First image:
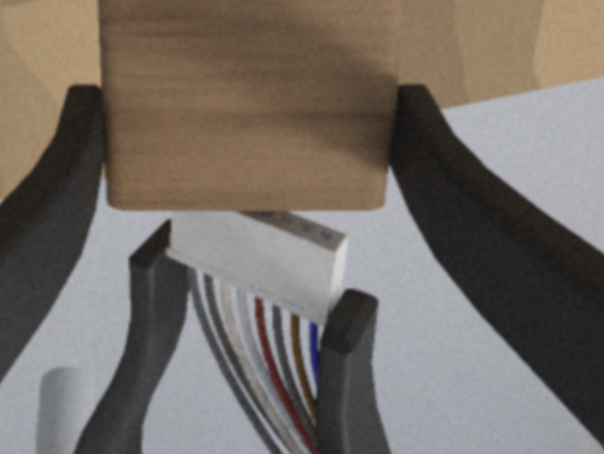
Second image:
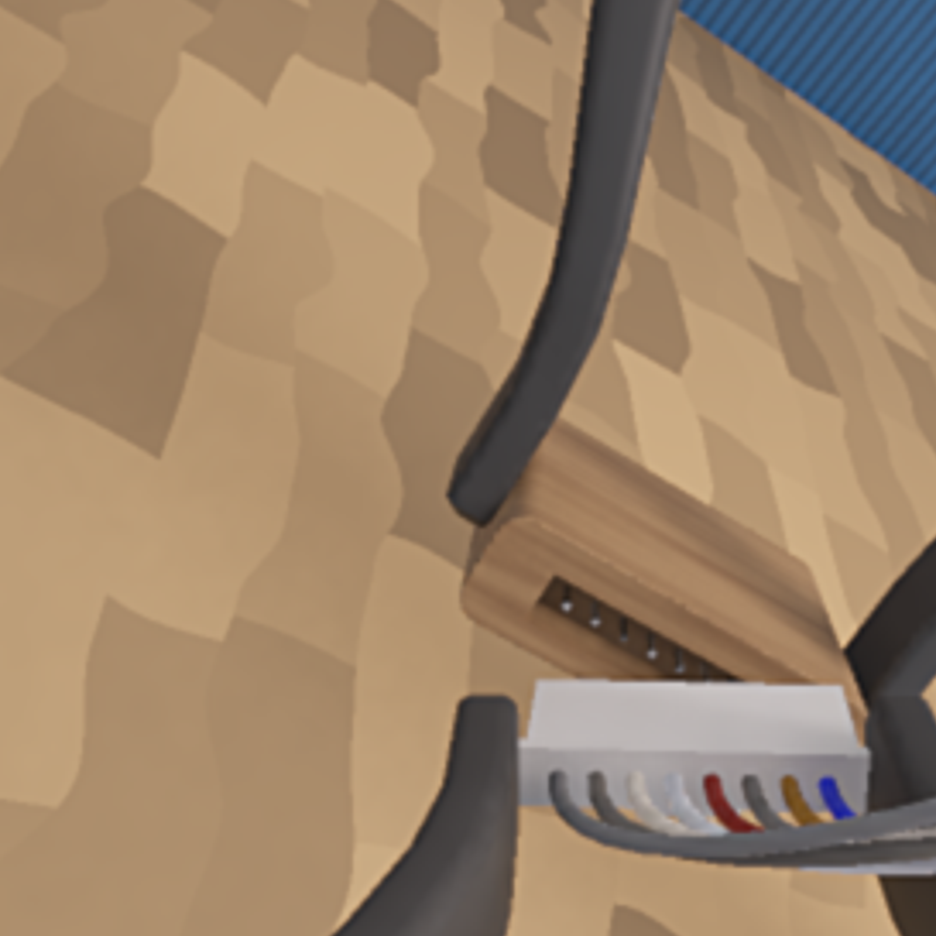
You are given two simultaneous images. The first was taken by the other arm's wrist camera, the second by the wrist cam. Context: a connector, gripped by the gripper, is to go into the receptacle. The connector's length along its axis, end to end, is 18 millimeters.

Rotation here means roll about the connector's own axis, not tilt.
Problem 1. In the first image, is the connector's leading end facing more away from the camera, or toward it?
toward
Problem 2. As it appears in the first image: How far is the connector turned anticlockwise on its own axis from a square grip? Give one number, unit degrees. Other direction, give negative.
0.0
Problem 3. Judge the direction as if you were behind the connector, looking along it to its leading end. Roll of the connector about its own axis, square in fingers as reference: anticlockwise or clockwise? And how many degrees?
0.0°
